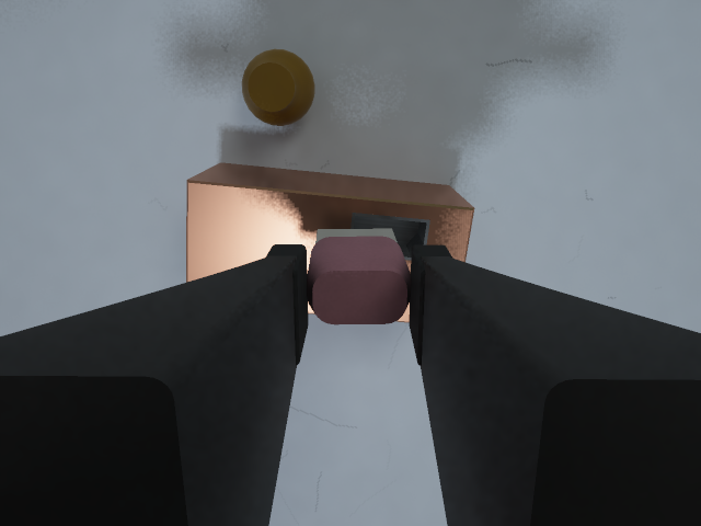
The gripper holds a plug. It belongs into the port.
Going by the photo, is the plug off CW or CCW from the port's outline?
It's off 6° CCW.
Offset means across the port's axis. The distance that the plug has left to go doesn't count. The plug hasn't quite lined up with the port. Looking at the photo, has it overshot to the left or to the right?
It has overshot to the left.
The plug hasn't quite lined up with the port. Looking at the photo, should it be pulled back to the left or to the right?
It should be pulled back to the right.
